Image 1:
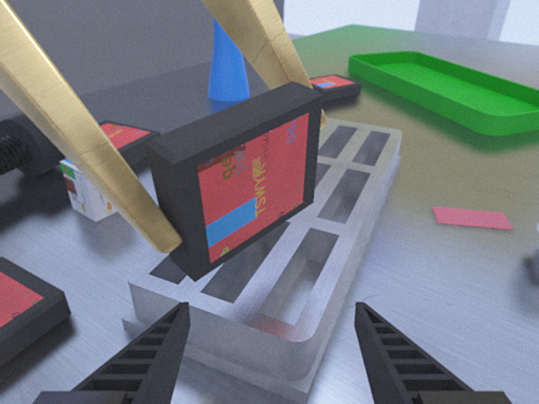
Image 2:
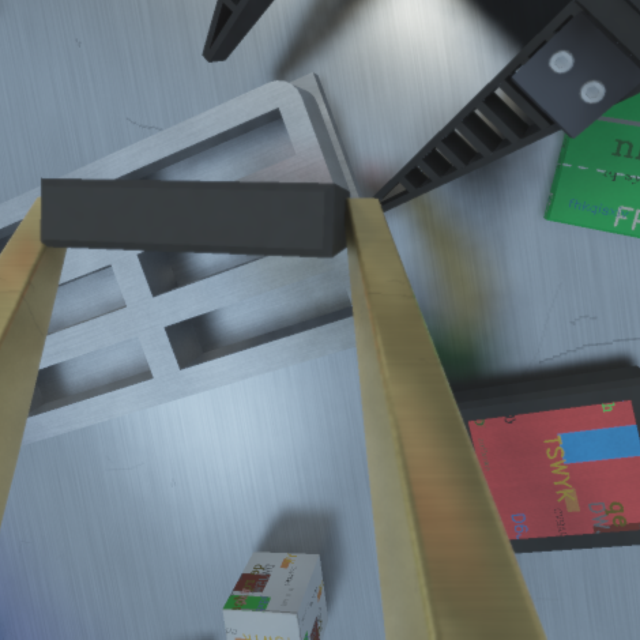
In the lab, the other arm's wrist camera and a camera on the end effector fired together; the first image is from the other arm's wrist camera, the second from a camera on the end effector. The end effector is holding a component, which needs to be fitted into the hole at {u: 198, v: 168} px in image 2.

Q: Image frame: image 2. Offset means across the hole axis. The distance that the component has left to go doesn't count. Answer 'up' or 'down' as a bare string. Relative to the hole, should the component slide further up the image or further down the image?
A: up
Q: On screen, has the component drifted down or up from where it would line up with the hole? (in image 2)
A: Down
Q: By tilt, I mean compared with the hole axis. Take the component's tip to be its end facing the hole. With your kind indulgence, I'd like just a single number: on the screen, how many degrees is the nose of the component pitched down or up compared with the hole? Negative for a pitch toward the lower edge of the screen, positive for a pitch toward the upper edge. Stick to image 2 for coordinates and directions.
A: -3.9°
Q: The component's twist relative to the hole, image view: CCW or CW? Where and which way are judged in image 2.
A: CW
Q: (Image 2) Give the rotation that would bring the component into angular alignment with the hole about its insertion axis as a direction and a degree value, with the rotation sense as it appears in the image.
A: anticlockwise 21.7 deg
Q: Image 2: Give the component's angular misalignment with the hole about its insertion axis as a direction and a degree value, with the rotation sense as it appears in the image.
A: clockwise 21.7 deg
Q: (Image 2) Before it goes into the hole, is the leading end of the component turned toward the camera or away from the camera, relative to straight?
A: away
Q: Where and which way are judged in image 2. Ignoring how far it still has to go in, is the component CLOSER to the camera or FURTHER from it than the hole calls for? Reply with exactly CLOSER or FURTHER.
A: CLOSER
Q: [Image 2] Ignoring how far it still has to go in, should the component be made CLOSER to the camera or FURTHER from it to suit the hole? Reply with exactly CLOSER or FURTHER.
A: FURTHER
